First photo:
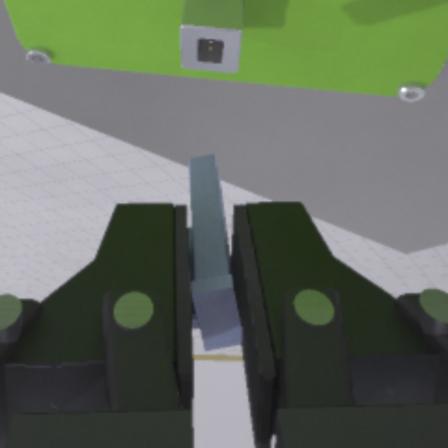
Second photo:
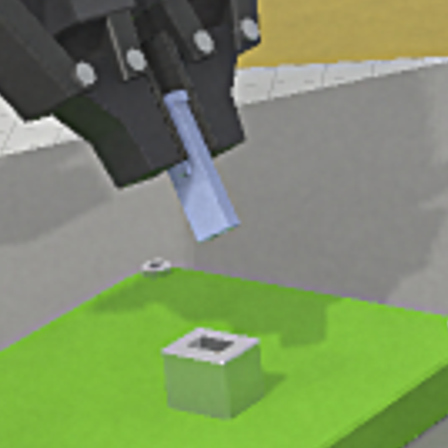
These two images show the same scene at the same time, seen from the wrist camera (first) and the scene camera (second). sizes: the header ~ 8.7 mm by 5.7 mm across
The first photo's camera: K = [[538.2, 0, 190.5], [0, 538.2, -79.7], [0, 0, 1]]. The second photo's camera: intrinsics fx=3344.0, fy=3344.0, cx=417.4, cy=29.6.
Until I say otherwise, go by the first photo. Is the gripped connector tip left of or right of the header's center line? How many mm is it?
Right, 1.2 mm

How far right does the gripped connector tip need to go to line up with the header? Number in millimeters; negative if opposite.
-1.2

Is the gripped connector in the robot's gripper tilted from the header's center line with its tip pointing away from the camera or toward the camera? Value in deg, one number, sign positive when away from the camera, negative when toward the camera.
30

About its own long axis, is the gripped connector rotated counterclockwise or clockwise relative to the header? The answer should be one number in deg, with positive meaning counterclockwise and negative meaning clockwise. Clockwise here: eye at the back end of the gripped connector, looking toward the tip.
12

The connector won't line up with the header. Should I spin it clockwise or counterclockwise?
Spin it 12° clockwise.

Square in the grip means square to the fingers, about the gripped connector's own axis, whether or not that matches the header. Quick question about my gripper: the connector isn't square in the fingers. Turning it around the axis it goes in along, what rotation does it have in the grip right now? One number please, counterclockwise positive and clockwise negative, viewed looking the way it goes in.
12°

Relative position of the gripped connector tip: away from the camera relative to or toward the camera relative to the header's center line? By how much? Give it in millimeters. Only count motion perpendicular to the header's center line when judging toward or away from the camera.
Away, 4.2 mm

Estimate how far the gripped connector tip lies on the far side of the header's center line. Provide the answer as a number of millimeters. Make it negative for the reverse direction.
4.2

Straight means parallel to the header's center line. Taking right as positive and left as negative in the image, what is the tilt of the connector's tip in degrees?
-7°

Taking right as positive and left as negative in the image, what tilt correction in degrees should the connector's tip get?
7°
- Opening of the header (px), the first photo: (210, 51)
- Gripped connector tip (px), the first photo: (204, 173)
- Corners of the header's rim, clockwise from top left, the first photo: (197, 37), (224, 40), (222, 63), (196, 61)
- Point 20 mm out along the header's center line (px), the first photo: (201, 141)
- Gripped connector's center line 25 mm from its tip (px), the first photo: (216, 292)
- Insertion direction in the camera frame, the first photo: [0.11, -0.67, 0.74]
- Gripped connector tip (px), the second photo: (219, 234)
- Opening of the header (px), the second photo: (210, 344)
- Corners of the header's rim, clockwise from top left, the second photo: (184, 346), (201, 335), (236, 342), (219, 352)
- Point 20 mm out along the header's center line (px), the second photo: (201, 251)
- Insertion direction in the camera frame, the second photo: [0.08, 0.95, 0.31]
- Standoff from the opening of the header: 24.0 mm
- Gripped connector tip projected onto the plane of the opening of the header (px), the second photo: (230, 345)
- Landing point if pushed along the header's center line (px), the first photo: (214, 62)
